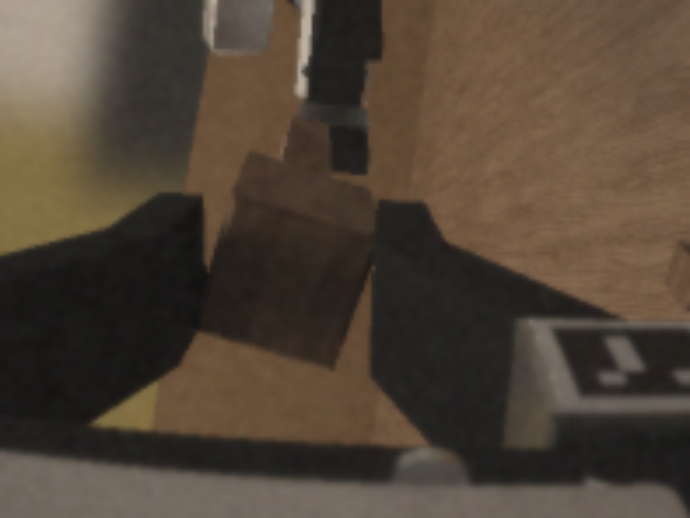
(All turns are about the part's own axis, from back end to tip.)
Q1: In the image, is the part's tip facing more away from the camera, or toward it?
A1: away
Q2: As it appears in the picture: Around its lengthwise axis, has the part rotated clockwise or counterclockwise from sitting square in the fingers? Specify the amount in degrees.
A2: clockwise, 17°
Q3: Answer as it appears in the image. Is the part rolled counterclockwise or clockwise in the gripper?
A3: clockwise
